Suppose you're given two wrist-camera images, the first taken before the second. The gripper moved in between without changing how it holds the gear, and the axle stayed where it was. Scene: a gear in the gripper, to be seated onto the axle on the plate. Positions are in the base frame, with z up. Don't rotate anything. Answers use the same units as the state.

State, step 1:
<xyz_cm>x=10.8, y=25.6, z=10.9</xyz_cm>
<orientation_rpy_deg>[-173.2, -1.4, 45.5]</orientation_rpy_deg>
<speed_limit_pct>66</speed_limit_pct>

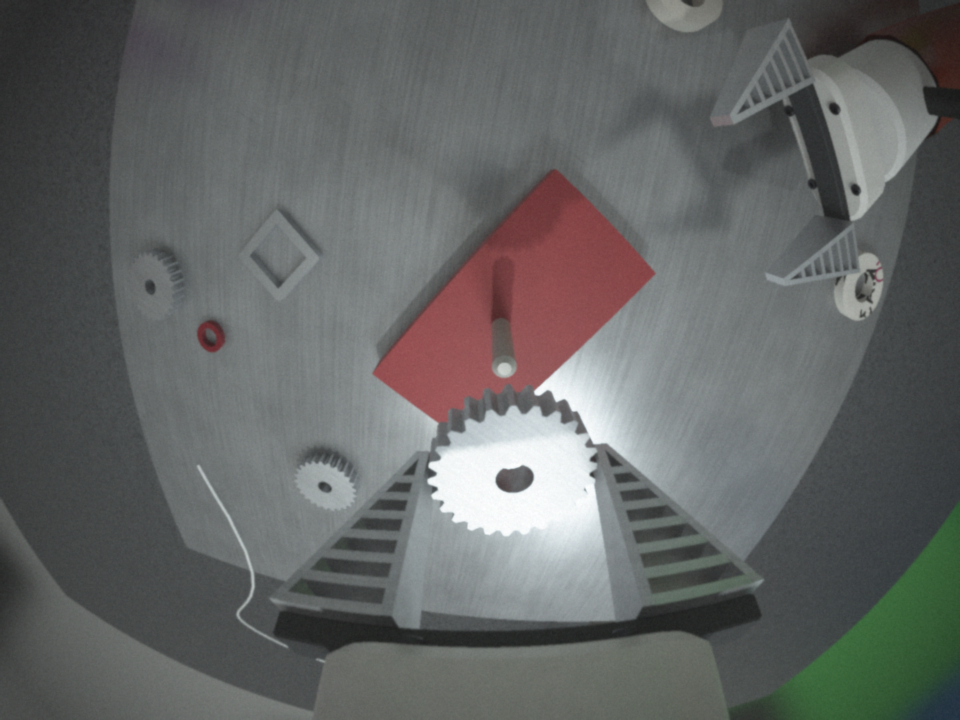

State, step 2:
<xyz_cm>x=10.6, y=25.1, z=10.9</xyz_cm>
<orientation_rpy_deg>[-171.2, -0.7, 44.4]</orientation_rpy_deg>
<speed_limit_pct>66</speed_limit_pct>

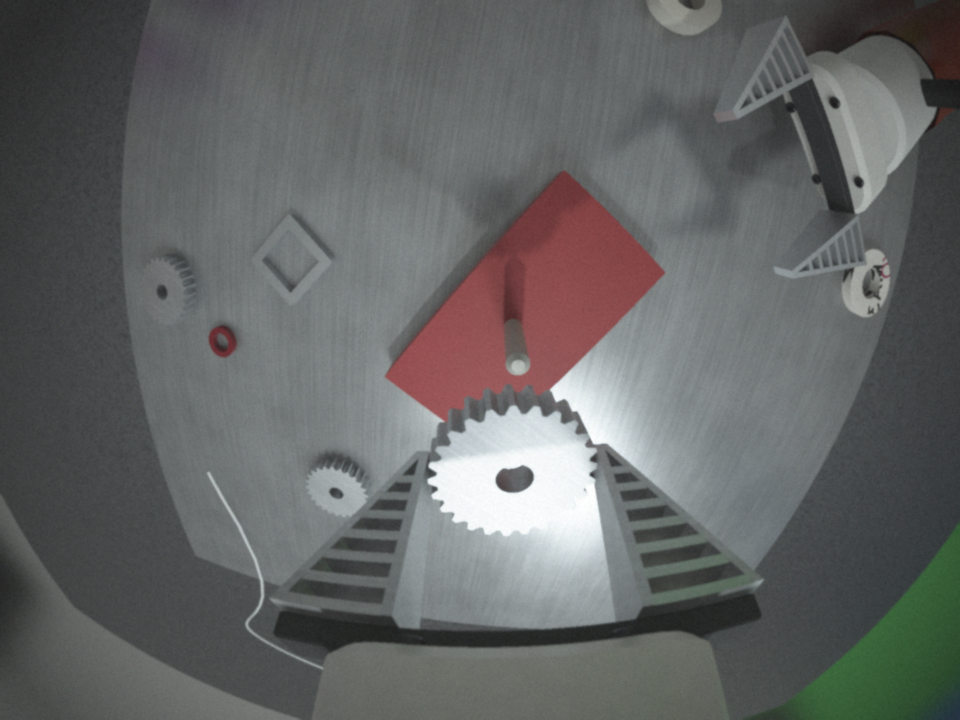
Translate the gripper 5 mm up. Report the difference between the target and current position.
x=0.0, y=0.0, z=0.5
